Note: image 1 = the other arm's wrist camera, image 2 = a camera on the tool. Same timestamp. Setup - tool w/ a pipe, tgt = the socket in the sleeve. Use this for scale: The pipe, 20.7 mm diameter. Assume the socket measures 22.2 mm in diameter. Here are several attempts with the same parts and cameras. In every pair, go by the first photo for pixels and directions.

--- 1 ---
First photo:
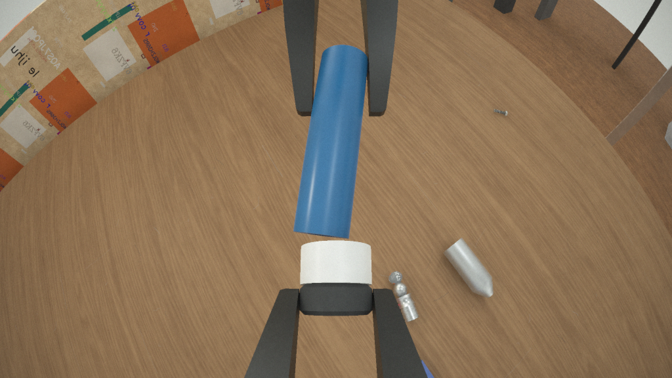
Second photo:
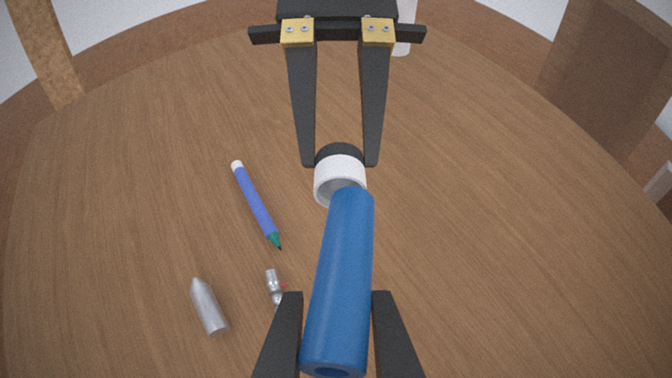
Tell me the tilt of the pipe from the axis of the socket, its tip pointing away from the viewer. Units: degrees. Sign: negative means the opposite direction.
12

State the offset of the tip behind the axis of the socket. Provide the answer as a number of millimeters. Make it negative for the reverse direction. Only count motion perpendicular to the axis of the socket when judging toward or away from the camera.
1.2

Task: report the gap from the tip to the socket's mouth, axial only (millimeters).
5.0 mm

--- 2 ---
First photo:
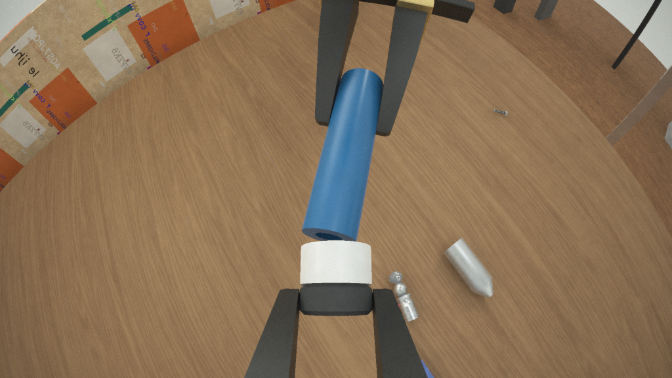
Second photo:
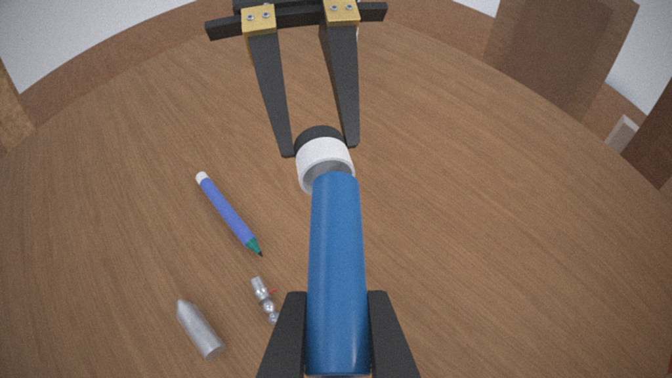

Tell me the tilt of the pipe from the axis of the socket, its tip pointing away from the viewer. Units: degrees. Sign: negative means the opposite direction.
0

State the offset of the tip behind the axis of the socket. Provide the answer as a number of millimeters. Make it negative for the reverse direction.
1.7

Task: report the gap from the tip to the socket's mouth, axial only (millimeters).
4.5 mm
